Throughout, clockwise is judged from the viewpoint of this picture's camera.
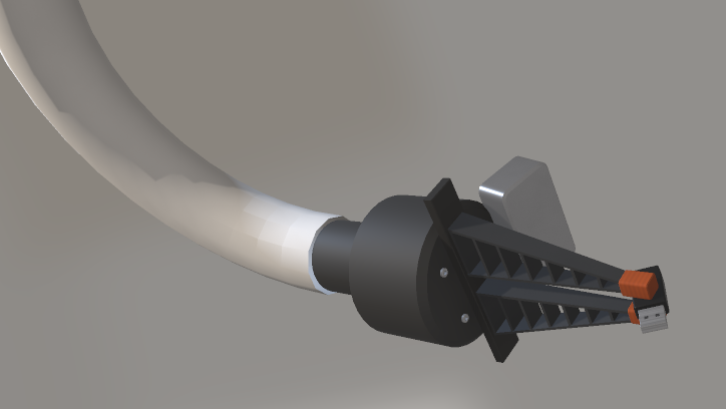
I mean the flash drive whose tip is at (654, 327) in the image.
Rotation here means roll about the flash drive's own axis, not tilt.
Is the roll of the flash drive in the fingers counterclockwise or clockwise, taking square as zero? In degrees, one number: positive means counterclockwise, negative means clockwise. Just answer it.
+1.0
